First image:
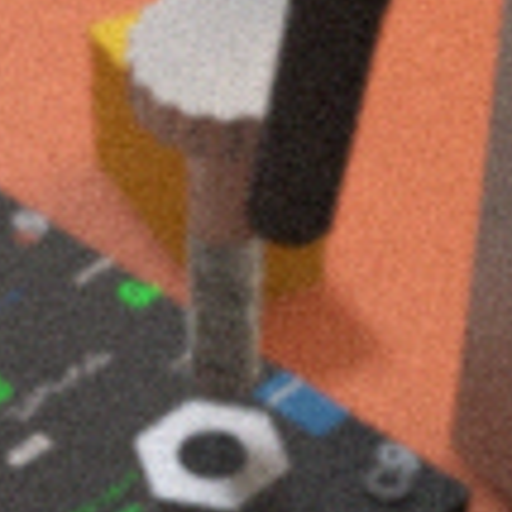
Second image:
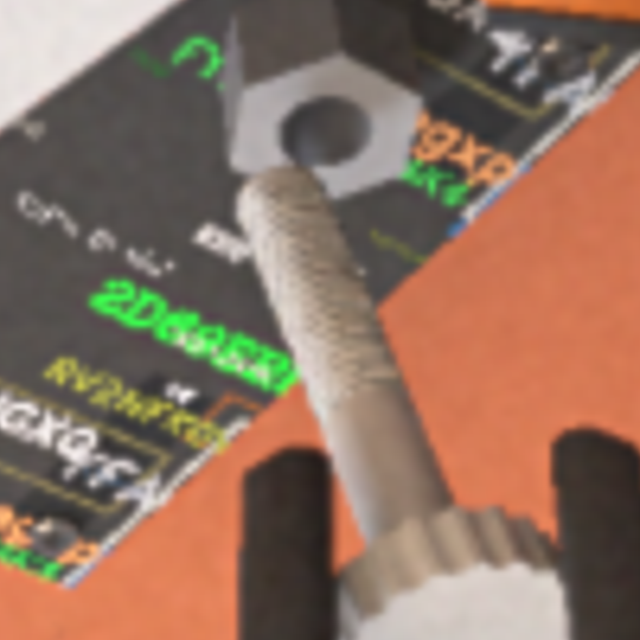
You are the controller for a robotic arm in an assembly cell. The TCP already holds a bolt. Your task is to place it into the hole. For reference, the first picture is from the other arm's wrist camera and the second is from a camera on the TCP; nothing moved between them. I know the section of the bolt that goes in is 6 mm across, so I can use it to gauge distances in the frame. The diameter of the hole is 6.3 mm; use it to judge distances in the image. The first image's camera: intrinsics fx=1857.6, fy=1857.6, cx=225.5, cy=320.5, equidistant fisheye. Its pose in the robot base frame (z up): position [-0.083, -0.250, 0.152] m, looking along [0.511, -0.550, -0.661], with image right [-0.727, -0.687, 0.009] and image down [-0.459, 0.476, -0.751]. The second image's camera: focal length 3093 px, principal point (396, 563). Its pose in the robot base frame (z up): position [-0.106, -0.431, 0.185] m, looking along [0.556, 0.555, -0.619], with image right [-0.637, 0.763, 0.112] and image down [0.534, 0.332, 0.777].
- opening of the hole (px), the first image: (212, 453)
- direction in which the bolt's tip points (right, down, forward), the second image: [-0.29, -0.74, 0.61]

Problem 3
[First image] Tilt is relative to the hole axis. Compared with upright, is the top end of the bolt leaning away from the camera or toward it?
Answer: toward

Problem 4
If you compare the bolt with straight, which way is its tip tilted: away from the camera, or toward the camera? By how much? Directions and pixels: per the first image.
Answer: Away from the camera, 10.5 degrees

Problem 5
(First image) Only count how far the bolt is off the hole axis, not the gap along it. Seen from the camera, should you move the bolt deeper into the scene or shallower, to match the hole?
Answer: Shallower
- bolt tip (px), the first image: (223, 373)

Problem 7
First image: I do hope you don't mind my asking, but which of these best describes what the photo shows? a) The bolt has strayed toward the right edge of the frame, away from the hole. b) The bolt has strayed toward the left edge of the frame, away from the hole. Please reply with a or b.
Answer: a

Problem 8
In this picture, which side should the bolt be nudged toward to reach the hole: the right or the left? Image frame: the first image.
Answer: It should be nudged toward the left.
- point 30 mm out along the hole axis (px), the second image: (374, 482)
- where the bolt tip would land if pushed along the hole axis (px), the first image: (222, 425)
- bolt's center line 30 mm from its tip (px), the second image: (418, 543)
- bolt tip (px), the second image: (279, 196)
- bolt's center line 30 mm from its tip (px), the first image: (227, 126)
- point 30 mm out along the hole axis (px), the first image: (214, 173)
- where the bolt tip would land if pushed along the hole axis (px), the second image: (271, 129)
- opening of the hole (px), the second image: (325, 132)
